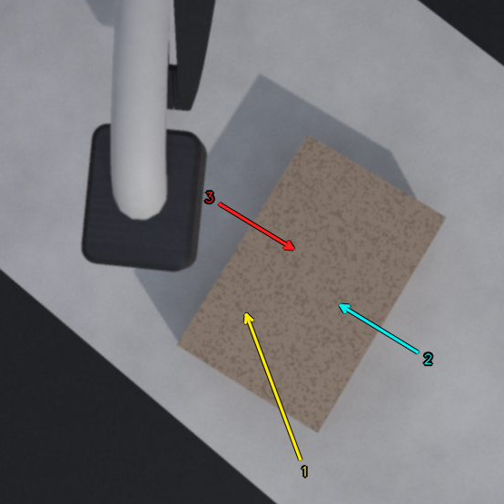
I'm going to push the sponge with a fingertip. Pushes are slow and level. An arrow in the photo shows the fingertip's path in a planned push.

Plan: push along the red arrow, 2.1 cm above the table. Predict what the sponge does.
It slides, and turns clockwise by about 15° (seen from above).
